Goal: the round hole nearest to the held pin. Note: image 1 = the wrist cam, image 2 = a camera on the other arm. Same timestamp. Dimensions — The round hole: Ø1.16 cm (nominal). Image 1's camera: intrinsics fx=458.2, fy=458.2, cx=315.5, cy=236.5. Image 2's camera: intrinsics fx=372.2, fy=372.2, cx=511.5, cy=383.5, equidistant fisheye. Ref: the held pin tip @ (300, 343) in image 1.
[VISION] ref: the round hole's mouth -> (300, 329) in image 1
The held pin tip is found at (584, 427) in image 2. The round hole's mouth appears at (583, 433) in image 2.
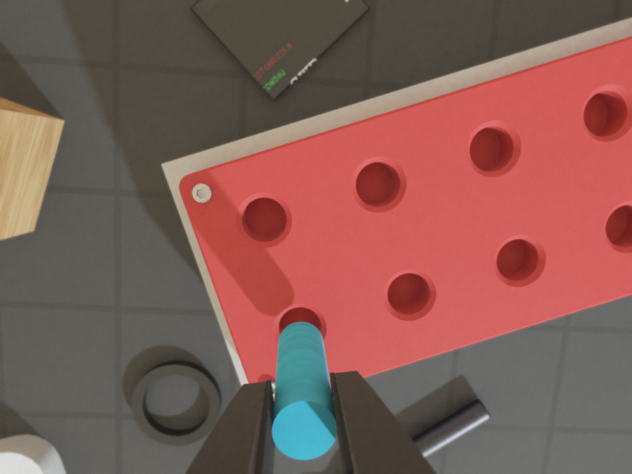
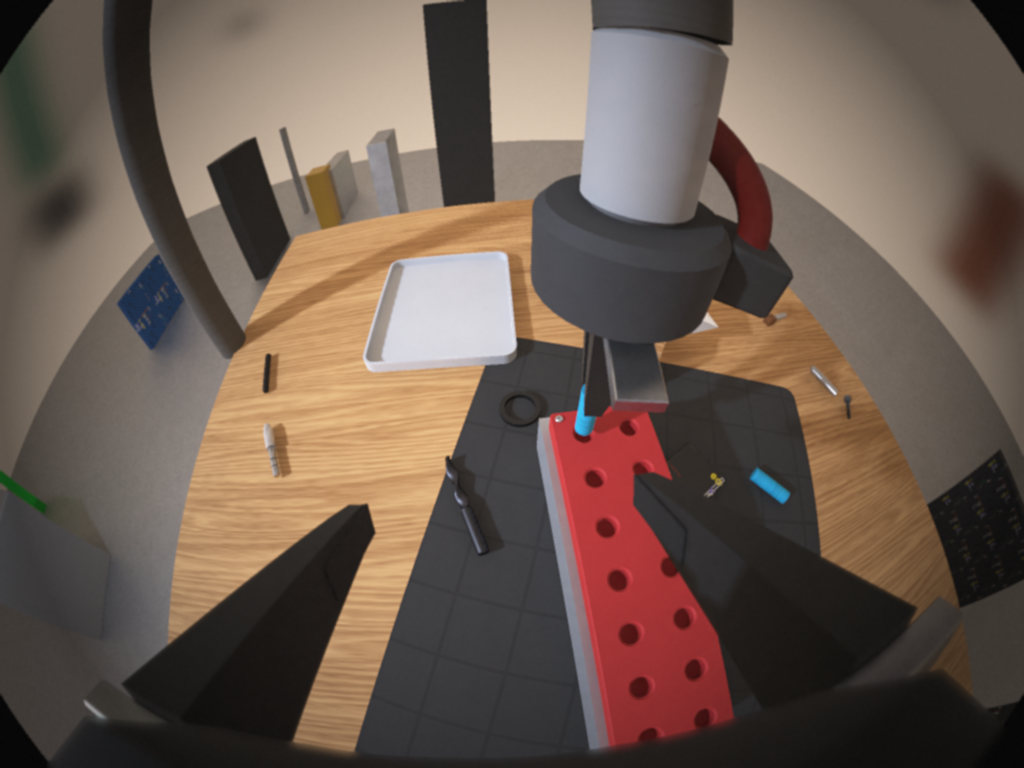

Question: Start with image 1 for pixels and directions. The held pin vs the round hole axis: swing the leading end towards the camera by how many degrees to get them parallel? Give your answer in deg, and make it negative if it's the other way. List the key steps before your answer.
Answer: If it were straight, the held pin would be seen about 23° from end-on
It's seen about 24° from end-on
Its back end leans 24 - 23 = 1° further from the camera, so its leading end points nearer to the camera
So: -1

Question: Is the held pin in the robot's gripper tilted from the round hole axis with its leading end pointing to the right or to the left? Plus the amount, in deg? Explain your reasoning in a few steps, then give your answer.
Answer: Leading end at (300, 343)
30 mm back along its center line: (303, 408)
If it were straight, that would be at (303, 405)
The difference has a component of 0.0 px to the left
At about 5.32 px/mm, that's 0.0 / 5.32 = 0.0 mm
Its back end leans asin(0.0 / 30) = 0° that way
So: 0°

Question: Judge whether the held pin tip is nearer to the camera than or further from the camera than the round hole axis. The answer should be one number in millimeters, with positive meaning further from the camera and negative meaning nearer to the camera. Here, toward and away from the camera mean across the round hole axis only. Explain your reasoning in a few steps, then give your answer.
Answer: Image 1: leading end at (300, 343), round hole at (300, 329)
Image 2: leading end at (584, 427), round hole at (583, 433)
Let g be the gap along the axis, d the offset away from image 1's camera, and s the offset to the right in image 1
s ≈ 0.1 mm
In image 1 it looks 3.3 mm out along the axis: 0.36 g + 0.93 d = 3.3
In image 2 it looks 3.5 mm out along the axis: 0.53 g - 0.17 d - 0.83 s = 3.5
Solving: g = 7.0 mm, d = 0.8 mm
So: 0.8

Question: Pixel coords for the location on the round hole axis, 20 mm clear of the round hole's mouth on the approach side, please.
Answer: (301, 362)

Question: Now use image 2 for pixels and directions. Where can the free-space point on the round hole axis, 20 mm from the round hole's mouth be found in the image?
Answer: (588, 415)

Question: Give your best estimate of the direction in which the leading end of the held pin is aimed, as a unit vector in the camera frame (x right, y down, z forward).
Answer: [0.04, 0.63, 0.78]

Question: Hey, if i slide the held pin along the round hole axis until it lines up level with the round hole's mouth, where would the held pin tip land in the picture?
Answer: (582, 433)

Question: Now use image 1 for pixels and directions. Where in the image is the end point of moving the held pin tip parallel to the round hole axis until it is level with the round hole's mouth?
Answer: (300, 332)
